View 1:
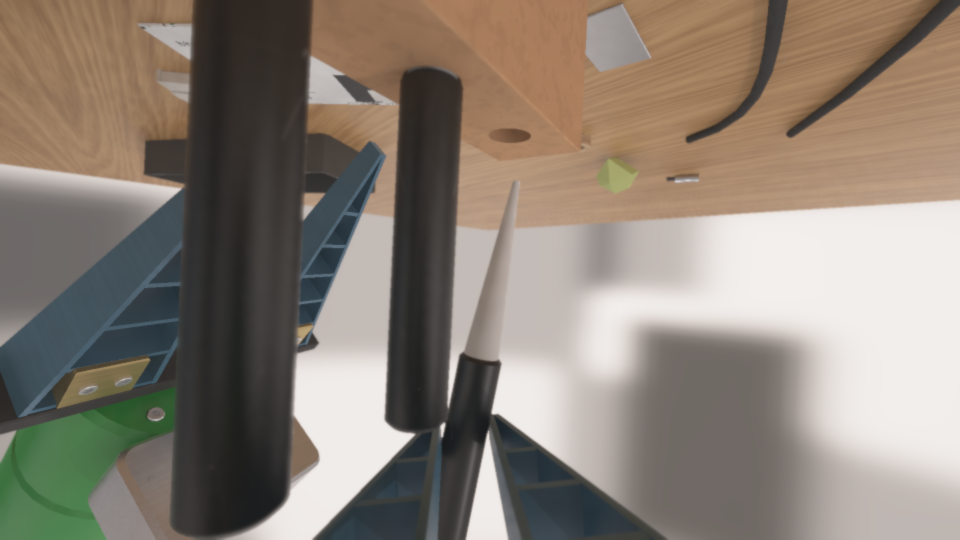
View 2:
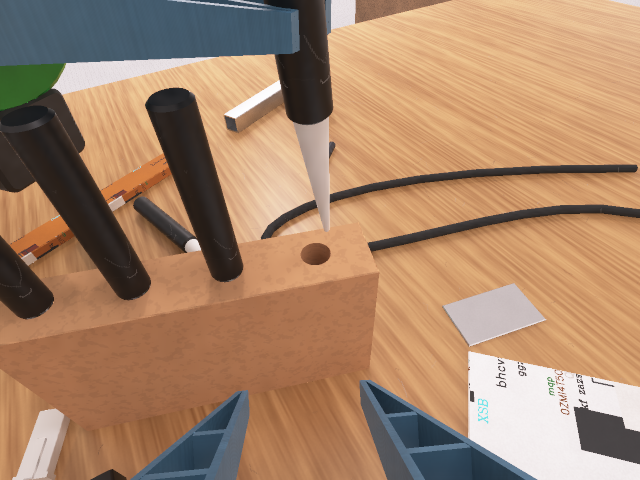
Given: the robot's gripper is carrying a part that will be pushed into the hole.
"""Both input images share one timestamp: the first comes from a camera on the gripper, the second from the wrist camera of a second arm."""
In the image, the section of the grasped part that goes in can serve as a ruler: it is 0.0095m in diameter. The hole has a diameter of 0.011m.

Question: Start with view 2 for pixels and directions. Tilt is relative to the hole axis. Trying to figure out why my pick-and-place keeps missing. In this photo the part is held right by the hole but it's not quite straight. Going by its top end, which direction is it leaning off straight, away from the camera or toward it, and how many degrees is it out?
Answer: Toward the camera, 8°

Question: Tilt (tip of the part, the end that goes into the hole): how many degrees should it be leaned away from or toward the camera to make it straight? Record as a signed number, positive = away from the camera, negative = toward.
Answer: -8°

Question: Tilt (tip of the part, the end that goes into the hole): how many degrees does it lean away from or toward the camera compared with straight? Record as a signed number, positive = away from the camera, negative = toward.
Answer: 8°

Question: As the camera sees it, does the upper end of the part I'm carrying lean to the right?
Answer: No

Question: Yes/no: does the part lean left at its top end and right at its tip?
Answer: yes

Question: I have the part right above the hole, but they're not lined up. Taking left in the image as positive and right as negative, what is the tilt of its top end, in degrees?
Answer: 4°

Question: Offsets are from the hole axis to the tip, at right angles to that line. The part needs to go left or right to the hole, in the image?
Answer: Left

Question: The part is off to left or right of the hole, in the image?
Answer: Right

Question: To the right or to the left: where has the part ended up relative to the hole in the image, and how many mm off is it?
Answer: To the right, 4.4 mm

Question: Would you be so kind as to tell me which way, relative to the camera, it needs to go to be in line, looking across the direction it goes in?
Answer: Toward the camera

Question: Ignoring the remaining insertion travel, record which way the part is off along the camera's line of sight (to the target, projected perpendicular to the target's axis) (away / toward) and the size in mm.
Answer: Away, 1.1 mm

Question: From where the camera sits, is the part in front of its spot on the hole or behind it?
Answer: behind
